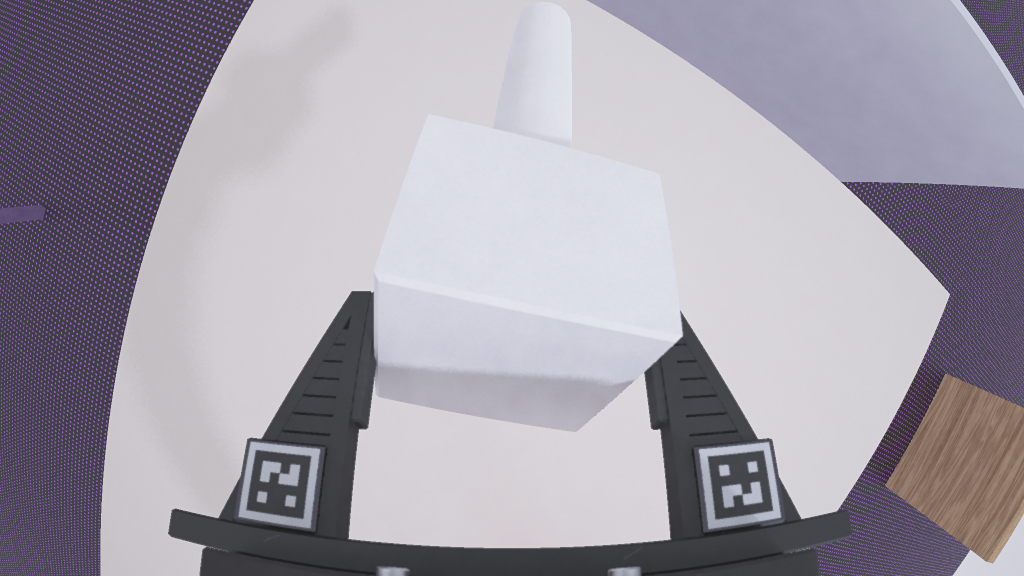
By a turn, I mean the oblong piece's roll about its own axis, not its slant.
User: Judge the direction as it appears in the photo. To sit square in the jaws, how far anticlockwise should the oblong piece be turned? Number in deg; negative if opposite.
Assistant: 14
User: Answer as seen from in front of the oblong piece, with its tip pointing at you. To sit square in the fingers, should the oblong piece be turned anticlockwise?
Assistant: no
